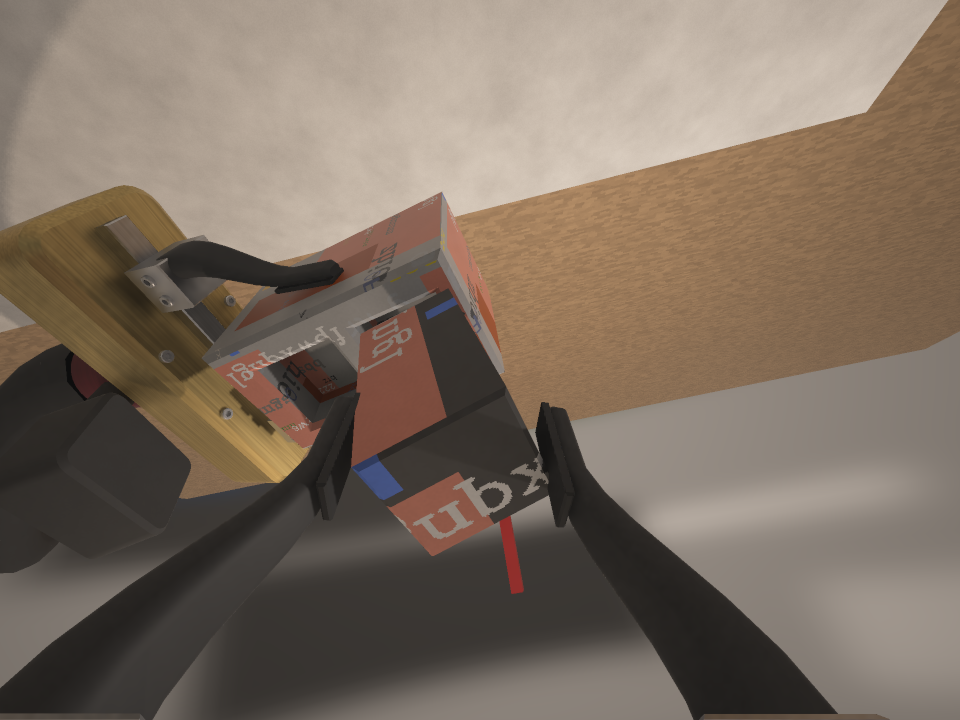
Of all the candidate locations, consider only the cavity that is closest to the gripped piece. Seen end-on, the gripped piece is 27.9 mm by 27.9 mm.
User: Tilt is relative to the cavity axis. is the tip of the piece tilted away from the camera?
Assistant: yes
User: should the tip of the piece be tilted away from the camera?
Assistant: no
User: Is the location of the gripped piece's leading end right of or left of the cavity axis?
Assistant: right
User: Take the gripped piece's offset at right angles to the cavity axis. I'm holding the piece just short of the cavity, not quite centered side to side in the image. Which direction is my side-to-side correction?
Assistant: Leftward.
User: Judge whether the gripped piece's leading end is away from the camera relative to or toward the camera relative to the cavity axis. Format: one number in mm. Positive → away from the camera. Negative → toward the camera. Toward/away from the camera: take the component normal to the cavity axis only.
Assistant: -7
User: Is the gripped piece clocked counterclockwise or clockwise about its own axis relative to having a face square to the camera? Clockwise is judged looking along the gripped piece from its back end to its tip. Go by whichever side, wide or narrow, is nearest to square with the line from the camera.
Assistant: counterclockwise
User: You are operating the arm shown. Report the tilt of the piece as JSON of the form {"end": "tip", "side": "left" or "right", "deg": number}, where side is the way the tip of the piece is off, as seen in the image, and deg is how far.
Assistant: {"end": "tip", "side": "left", "deg": 8.3}
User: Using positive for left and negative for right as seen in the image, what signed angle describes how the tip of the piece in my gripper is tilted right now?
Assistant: 8.3°
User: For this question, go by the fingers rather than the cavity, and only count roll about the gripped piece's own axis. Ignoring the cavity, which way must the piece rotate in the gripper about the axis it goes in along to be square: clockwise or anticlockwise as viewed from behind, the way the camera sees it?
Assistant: clockwise
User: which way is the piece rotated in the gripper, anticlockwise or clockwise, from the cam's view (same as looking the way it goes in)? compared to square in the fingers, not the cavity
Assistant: anticlockwise
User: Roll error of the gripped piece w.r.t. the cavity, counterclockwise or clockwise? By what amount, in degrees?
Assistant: clockwise, 0.9°
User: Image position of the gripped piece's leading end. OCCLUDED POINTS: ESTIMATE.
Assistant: (427,348)
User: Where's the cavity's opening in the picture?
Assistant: (416,347)
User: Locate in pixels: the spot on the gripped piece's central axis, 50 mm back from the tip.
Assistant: (459,459)
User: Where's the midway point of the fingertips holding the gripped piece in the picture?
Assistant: (452,412)
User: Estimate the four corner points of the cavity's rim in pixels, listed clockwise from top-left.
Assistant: (353,330), (435,295), (474,363), (400,391)
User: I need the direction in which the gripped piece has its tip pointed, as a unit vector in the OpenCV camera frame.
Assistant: [-0.24, -0.45, 0.86]
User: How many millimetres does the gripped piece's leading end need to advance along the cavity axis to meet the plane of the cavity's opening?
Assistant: 10 mm
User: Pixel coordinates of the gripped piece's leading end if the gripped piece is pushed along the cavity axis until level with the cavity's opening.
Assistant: (428,329)
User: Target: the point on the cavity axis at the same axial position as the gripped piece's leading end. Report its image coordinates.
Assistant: (414,366)
